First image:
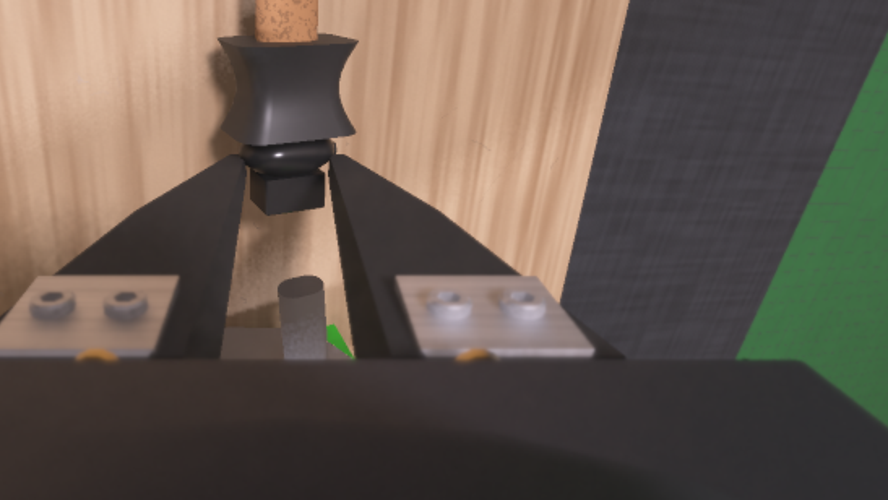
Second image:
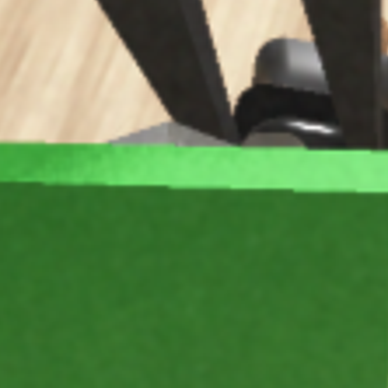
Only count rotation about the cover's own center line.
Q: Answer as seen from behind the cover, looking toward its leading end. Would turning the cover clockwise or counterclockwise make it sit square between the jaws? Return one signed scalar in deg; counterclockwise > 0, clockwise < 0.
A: -22.0
